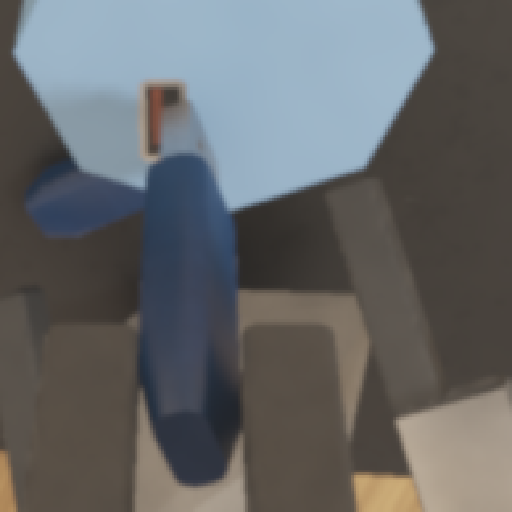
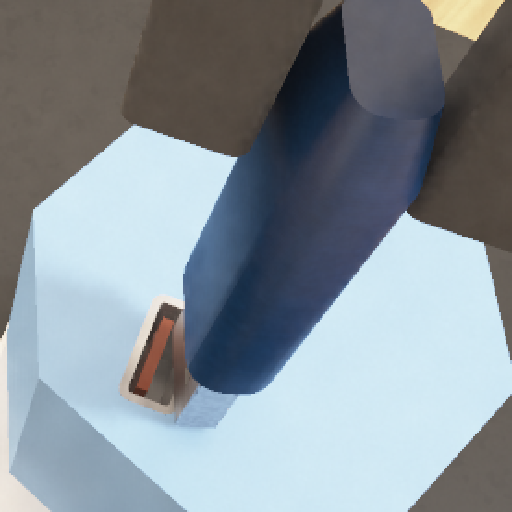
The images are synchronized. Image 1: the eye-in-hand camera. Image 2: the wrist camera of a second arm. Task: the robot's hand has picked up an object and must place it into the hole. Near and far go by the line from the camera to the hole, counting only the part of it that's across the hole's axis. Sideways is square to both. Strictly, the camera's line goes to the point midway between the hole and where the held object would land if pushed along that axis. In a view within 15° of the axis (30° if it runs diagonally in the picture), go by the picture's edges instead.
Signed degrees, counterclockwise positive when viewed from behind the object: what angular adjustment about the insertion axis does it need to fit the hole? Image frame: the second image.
-19
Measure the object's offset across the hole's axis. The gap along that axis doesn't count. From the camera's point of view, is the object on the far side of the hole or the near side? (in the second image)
The near side
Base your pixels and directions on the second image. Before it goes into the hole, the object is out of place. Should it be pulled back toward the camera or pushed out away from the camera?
Pushed out
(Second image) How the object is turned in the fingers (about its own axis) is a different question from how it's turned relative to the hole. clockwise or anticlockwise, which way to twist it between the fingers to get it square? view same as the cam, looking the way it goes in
clockwise
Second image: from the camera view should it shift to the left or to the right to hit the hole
to the left
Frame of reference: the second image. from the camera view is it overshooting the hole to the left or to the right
to the right
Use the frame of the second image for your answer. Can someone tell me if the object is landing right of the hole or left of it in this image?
It's landing right of it.
